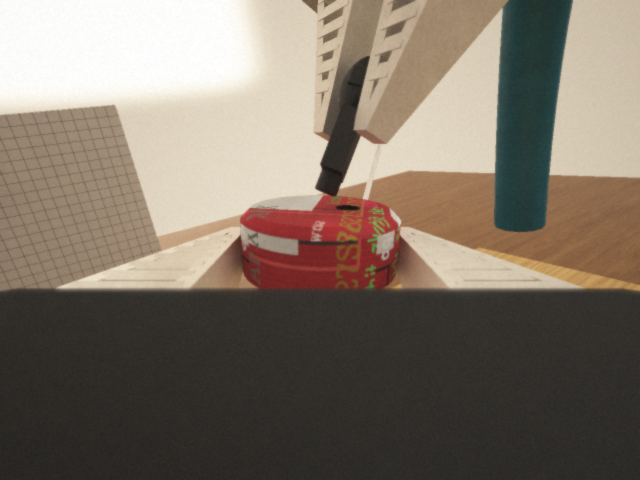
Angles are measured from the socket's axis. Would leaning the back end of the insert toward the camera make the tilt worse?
No
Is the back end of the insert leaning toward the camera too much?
No
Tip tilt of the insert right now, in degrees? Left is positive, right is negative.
+19°
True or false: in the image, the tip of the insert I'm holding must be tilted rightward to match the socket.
True
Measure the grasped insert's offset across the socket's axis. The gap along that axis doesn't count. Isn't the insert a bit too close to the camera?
Yes
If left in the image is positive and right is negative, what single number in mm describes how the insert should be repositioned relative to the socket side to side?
-6 mm
